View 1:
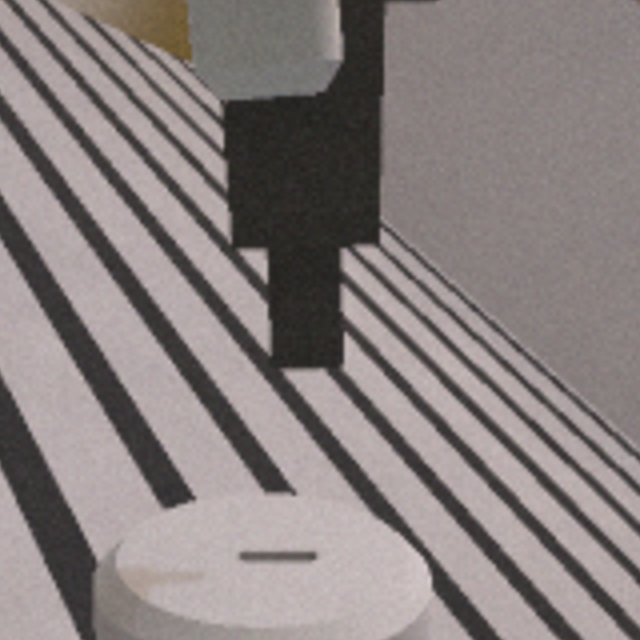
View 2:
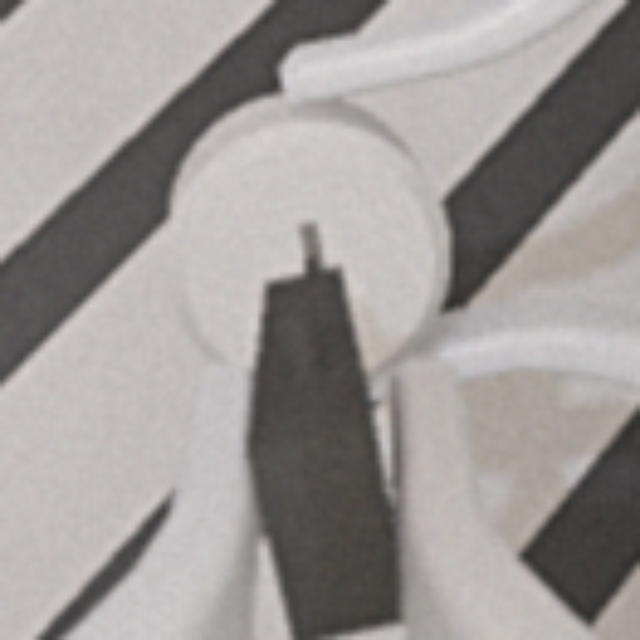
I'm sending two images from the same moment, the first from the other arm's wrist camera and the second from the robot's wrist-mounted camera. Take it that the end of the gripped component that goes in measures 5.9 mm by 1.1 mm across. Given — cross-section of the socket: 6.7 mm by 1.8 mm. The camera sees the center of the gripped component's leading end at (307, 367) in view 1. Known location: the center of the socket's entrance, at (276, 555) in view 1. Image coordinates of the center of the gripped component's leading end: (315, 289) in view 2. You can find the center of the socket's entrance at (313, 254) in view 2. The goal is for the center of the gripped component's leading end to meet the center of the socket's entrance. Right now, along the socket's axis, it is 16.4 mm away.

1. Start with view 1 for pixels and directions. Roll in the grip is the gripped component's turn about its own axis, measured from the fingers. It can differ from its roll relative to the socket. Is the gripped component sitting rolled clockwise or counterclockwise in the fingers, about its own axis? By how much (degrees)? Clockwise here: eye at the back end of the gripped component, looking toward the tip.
counterclockwise, 11.9 degrees
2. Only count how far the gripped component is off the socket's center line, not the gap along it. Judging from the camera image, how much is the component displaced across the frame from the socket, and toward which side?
2 mm toward the right
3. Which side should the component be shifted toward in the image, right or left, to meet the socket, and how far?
Left, 2 mm
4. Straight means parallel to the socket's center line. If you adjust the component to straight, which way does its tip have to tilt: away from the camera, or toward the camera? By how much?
Away from the camera, 3.3 degrees
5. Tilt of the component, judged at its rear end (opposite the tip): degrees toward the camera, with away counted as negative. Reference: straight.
-3.3°
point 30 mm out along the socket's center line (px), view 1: (278, 203)
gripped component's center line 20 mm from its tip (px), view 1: (300, 119)
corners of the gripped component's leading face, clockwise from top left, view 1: (270, 367), (342, 365), (344, 368), (270, 370)
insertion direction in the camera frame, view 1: [-0.01, 0.97, 0.25]
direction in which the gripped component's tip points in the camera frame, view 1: [0.03, 0.98, 0.20]
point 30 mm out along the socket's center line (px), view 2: (341, 374)
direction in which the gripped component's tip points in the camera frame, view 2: [-0.04, -0.19, 0.98]
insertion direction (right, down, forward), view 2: [-0.09, -0.14, 0.99]
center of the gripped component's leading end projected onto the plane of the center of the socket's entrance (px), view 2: (303, 233)
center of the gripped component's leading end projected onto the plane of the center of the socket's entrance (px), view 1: (304, 552)
